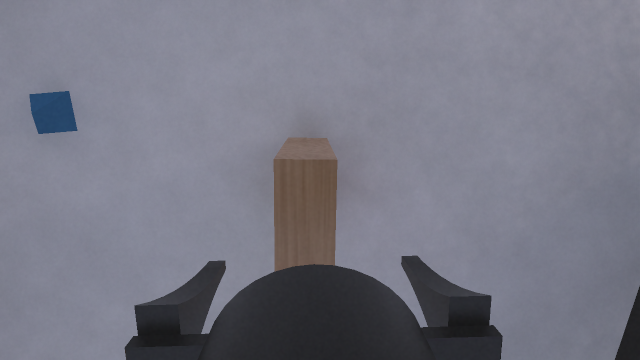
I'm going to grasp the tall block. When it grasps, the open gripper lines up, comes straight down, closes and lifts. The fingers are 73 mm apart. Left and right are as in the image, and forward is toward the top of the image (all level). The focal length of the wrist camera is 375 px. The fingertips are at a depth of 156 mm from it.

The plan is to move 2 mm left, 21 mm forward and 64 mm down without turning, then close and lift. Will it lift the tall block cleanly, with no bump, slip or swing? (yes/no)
yes

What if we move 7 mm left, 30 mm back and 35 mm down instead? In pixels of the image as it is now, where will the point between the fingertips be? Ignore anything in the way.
[300, 288]

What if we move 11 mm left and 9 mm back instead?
[288, 282]
